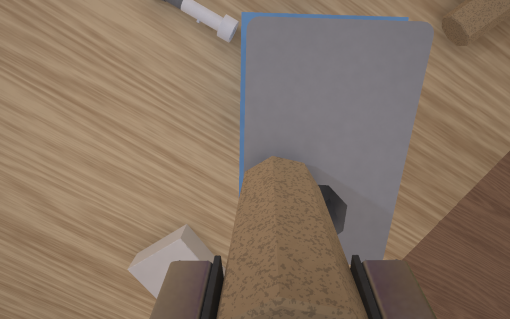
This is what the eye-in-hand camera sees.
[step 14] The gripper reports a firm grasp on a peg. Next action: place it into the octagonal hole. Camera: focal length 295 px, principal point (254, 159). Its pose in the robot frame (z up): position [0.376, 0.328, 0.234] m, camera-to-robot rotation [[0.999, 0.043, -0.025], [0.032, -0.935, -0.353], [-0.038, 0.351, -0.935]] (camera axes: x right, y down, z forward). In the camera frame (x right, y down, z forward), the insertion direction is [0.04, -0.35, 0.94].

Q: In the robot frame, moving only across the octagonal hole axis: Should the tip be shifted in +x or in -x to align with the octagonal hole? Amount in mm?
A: +x, 11 mm
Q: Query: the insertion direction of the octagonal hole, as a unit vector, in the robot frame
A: [0.00, 0.00, -1.00]
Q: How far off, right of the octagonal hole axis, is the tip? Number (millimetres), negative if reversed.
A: -9
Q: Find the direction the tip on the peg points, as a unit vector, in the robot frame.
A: [0.00, 0.00, -1.00]
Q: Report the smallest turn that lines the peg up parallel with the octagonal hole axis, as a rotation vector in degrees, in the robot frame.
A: [0, 0, 0]
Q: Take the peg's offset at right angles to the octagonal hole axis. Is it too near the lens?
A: Yes
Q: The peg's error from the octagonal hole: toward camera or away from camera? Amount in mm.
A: Toward camera, 12 mm.
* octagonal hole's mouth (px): (309, 216)
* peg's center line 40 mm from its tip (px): (286, 289)
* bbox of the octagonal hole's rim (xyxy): [273, 184, 346, 246]
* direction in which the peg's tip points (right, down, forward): [0.04, -0.35, 0.94]
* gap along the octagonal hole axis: 3 mm
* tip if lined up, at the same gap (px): (310, 221)
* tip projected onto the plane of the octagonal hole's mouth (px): (278, 188)
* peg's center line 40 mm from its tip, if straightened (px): (286, 289)
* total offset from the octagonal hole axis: 15 mm
